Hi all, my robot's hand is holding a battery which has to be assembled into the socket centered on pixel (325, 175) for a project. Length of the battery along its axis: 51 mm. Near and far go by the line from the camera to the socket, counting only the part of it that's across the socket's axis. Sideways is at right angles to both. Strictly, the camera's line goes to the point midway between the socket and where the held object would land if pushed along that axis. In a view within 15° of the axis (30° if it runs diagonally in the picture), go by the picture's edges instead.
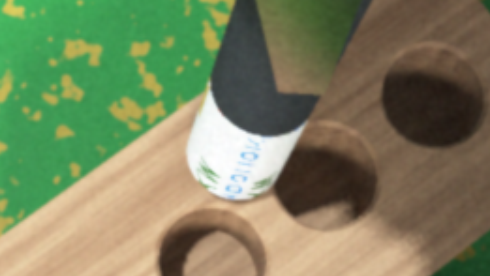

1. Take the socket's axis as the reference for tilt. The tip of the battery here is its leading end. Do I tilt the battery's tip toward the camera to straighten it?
No.
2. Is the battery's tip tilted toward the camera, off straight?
Yes.
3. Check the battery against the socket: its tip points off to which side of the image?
Left
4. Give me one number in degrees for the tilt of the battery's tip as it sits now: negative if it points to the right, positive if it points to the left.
+2.2°
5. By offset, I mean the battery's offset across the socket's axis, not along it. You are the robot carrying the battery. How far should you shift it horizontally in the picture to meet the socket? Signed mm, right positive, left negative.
+13.8 mm
